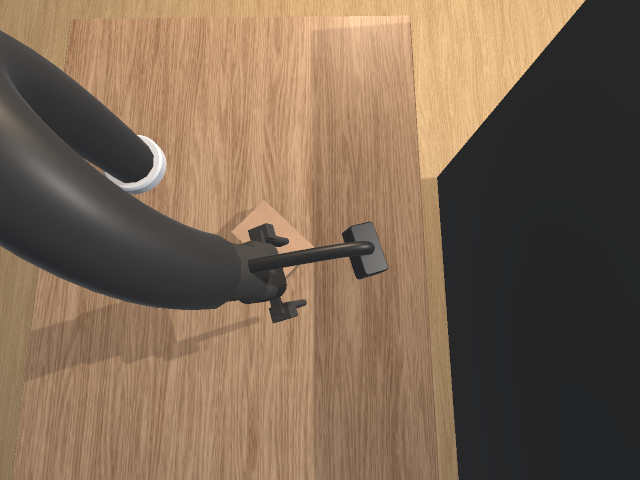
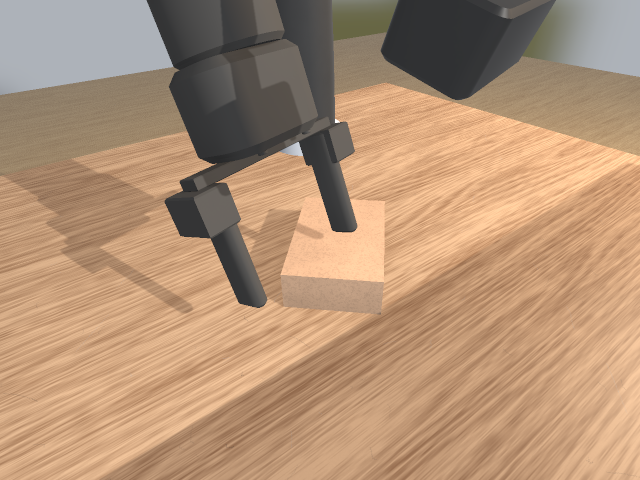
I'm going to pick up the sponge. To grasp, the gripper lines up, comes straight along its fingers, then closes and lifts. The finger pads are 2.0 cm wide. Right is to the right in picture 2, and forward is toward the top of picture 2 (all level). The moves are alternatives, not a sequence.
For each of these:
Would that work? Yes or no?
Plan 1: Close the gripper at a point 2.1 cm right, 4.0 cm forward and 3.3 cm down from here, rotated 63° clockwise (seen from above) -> Yes
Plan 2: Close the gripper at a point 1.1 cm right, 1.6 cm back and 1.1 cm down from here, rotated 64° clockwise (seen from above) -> No
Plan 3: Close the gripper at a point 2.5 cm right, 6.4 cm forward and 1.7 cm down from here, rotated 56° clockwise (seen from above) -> Yes
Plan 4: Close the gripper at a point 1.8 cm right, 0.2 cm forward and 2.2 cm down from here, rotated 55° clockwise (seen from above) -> Yes
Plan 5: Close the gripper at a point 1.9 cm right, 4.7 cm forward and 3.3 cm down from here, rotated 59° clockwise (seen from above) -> Yes
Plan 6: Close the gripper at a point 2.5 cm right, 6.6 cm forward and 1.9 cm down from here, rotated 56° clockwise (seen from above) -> Yes
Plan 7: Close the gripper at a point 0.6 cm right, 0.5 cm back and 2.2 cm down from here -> No
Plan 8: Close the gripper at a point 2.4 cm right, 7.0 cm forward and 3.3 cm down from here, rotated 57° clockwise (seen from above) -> Yes
